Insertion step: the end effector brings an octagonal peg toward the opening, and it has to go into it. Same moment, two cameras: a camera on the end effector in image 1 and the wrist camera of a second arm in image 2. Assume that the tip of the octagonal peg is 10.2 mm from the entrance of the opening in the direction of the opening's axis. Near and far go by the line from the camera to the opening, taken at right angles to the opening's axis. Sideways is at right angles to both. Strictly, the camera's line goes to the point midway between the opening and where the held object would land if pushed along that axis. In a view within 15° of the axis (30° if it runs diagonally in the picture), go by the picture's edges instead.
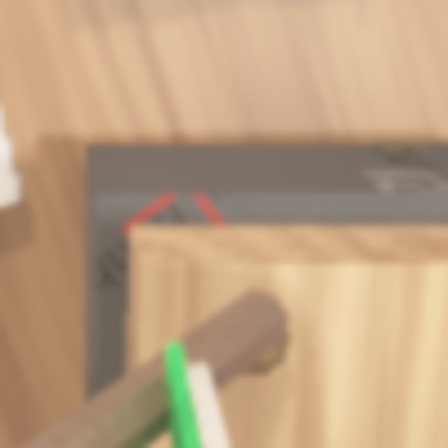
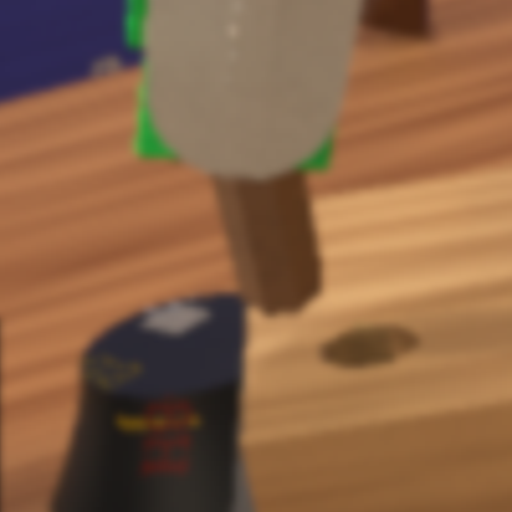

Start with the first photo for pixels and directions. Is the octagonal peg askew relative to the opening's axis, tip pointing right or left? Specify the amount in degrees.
Right, 31°
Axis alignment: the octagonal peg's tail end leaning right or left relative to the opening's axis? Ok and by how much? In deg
Left, 31°
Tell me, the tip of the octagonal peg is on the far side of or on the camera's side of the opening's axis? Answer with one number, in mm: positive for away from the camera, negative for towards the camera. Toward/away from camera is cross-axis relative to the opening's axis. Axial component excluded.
-8
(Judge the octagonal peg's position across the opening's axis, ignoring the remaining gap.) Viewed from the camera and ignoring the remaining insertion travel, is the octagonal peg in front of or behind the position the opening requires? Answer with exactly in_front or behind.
in_front
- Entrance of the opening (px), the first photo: (255, 346)
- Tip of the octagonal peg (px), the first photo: (260, 318)
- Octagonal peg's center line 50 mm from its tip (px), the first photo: (96, 440)
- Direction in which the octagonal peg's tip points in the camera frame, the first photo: [0.57, -0.28, 0.77]
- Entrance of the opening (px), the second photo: (369, 344)
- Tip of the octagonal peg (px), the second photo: (281, 280)
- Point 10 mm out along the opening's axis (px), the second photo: (355, 265)
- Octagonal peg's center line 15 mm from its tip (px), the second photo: (265, 204)
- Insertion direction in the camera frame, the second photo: [0.15, 0.93, 0.34]
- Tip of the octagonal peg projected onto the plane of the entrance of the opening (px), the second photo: (297, 361)
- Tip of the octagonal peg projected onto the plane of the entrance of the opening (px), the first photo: (249, 298)
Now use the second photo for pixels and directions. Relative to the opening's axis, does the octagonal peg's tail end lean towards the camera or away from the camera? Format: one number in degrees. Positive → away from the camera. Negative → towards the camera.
-34
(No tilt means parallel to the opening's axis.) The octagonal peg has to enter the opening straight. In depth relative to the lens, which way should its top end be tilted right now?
Away from the lens
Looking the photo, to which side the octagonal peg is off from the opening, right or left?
Left
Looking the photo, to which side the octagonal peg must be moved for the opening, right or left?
Right
